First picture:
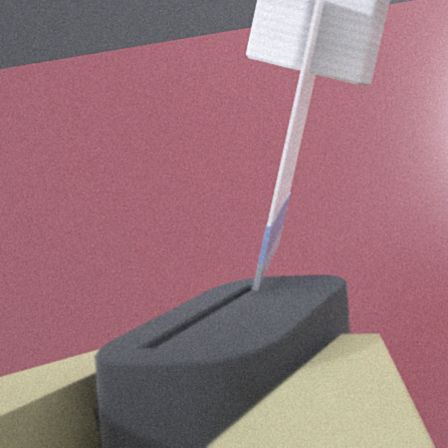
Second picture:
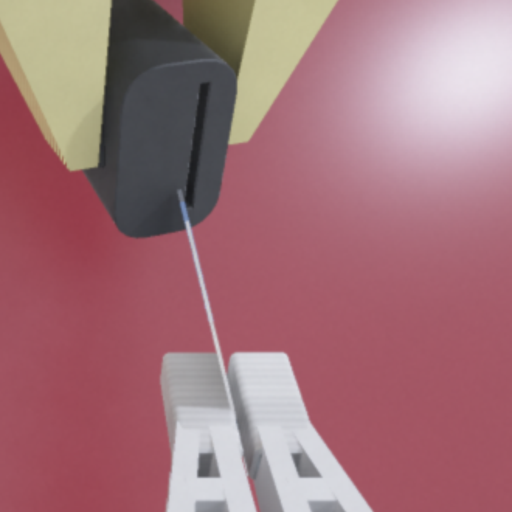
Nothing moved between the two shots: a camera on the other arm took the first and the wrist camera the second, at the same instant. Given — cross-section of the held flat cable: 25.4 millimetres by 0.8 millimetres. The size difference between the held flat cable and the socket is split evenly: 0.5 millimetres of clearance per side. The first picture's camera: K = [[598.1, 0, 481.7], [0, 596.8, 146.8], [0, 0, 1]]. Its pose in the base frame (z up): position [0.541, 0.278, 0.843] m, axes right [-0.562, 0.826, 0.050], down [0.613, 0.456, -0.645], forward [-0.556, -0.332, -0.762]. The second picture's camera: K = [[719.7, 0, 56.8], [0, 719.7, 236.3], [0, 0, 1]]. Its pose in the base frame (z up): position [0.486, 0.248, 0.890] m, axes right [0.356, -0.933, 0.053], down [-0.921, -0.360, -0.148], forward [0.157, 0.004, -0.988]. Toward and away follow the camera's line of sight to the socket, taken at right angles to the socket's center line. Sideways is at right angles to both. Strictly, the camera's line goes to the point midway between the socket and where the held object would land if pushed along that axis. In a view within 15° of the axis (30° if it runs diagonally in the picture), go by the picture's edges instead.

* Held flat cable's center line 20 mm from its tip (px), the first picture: (292, 149)

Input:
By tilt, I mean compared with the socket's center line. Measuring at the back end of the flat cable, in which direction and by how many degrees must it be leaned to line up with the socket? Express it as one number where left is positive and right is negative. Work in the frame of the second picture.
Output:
-13°
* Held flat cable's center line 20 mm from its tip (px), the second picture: (208, 310)
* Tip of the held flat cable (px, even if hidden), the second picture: (191, 241)

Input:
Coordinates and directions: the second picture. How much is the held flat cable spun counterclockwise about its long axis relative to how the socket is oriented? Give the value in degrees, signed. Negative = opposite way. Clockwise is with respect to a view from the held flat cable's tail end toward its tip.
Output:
+17

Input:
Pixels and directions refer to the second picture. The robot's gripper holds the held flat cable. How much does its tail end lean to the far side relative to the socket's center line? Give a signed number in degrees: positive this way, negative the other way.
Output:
-11
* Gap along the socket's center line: 1.9 mm
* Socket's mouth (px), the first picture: (208, 311)
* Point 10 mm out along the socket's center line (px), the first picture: (203, 239)
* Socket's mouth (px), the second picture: (196, 150)
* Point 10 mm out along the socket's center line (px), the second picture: (221, 178)
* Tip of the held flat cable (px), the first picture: (267, 263)

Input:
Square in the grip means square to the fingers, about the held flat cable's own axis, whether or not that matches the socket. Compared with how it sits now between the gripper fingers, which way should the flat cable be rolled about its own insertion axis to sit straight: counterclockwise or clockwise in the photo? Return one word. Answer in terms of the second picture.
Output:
clockwise

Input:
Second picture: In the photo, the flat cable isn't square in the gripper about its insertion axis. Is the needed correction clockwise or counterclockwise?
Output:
Clockwise
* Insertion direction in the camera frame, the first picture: [0.06, 1.00, 0.04]
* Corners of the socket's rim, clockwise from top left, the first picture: (139, 347), (248, 285), (259, 284), (154, 347)
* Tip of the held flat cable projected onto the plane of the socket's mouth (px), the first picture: (268, 274)
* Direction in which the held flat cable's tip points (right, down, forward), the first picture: [-0.24, 0.97, 0.08]
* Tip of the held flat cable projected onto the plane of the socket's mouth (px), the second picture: (187, 235)

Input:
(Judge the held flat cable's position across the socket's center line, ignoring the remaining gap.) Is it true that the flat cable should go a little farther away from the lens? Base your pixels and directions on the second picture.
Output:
No
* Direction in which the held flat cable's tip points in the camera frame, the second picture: [0.00, -0.61, 0.80]
